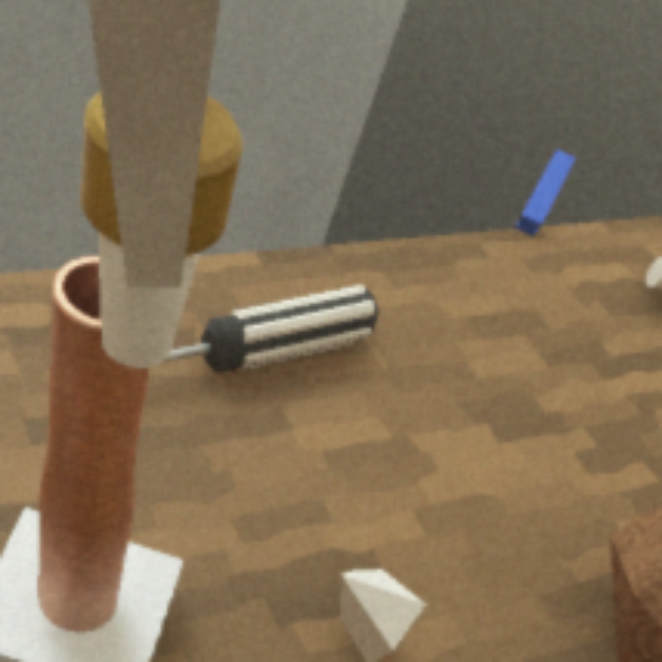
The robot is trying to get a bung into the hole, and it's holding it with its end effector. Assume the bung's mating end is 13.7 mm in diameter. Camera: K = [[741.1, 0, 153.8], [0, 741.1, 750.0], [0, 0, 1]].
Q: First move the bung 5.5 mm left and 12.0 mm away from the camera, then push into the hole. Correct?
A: Yes. It's already straight, so go ahead.

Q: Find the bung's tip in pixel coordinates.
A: (136, 343)

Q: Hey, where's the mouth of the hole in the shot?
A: (107, 291)

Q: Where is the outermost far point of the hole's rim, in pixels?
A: (110, 262)

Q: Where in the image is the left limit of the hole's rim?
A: (62, 282)

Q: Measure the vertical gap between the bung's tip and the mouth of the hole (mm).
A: 0.9 mm

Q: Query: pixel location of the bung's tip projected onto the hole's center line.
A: (107, 285)

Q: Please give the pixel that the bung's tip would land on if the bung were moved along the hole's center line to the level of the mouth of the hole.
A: (135, 348)
